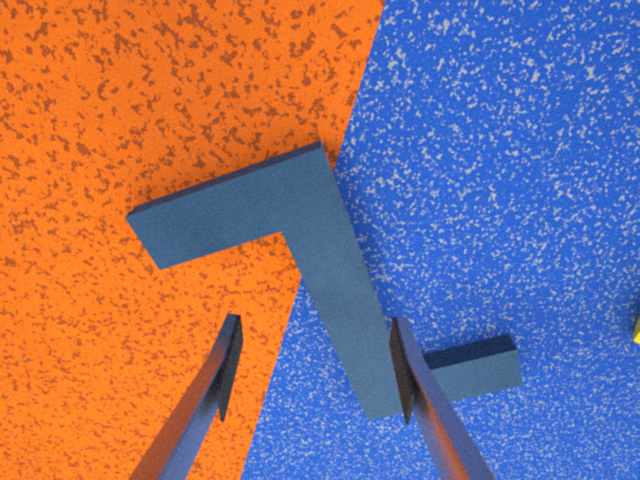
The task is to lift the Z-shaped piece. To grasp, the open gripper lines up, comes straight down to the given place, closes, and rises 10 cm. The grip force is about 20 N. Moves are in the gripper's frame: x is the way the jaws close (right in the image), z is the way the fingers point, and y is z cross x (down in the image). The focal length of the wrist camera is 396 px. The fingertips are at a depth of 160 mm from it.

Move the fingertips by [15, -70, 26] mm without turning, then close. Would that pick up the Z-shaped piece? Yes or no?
No

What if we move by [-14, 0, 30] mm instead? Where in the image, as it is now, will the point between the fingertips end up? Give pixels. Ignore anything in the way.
[288, 284]

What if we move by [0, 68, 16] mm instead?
[315, 407]

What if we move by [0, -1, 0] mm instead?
[315, 327]
